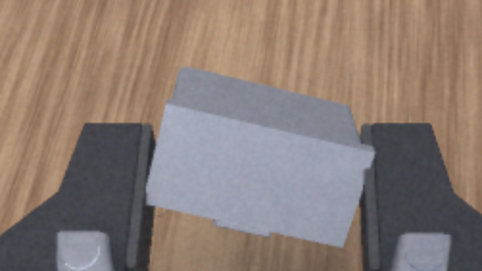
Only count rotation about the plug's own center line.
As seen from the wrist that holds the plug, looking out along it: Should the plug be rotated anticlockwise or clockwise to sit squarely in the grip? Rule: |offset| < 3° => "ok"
anticlockwise
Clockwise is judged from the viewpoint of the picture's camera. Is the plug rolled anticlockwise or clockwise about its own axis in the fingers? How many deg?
15° clockwise
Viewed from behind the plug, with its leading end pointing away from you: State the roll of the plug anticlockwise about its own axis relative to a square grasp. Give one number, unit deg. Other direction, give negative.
-15
